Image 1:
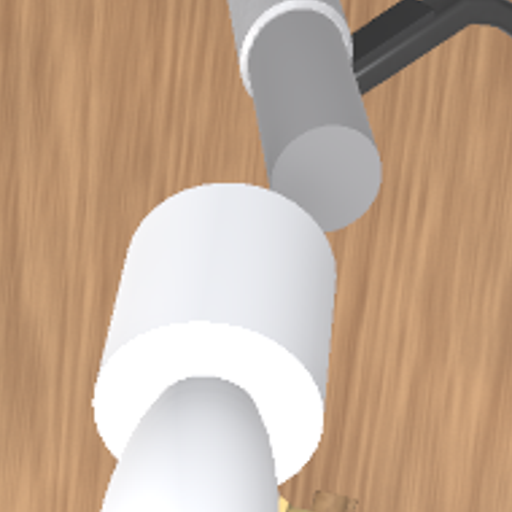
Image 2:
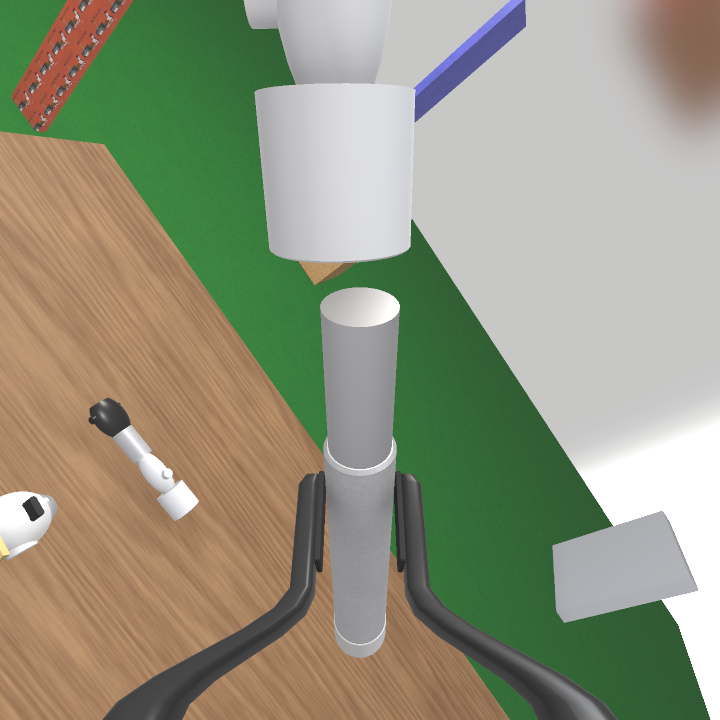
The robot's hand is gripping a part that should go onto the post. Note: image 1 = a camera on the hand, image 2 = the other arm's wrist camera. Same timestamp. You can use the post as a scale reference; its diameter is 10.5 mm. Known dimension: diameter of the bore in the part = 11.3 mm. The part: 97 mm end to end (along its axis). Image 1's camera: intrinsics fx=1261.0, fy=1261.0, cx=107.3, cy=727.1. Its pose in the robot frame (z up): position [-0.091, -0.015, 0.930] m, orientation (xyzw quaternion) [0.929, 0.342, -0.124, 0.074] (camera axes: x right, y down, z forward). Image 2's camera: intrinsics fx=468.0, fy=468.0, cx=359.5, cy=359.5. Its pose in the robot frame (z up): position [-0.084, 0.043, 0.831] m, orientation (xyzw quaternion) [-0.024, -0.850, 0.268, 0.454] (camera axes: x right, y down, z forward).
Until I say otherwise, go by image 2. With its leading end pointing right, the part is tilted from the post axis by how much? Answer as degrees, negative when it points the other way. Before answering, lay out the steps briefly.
Leading end at (340, 247)
20 mm back along its center line: (335, 90)
If it were straight, that would be at (336, 91)
The difference has a component of 1.5 px left
At about 8.0 px/mm, that's 1.5 / 8.0 = 0.2 mm
Its tail end leans asin(0.2 / 20) = 1° that way, so its leading end points right
=> +1
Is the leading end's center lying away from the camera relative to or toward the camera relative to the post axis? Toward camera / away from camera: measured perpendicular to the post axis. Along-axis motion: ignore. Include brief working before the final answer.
Image 2: leading end at (340, 247), post at (359, 305)
Image 1: leading end at (229, 277), post at (325, 180)
Let g be the gap along the axis, d the offset away from image 2's camera, and s the offset to the right in image 2
s ≈ -2.6 mm
In image 2 it looks 8.5 mm out along the axis: 0.87 g + 0.49 d + 0.01 s = 8.5
In image 1 it looks -10.9 mm across the axis (right is positive): -0.99 d - 0.16 s = -10.9
Solving: g = 3.4 mm, d = 11.4 mm
=> Away
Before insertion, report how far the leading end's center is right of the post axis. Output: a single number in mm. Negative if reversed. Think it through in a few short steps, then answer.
Leading end at (340, 247), post at (359, 305)
Gap along the axis ≈ 3.3 mm
Pushed straight on, it lands at (340, 268)
Its miss has a component of 18.4 px left
Scale that way ≈ 7.09 px/mm
Offset = 18.4 / 7.09 = 2.6 mm
=> -2.6
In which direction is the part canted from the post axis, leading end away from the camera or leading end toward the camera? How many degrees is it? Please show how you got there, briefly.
If it were straight, the part would be seen about 67° from end-on
It's seen about 79° from end-on
Its tail end leans 79 - 67 = 12° away from the camera, so its leading end points toward the camera
=> Toward, 12°
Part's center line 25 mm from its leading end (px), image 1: (200, 458)
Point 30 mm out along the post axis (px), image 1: (371, 368)
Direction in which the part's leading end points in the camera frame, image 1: [0.16, -0.82, 0.55]
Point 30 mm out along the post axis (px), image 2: (359, 24)
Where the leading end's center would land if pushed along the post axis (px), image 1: (227, 258)
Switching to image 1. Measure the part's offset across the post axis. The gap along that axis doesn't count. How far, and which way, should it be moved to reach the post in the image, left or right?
10.5 mm right
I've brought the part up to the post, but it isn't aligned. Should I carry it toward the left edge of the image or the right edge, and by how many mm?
The right edge, 10.5 mm
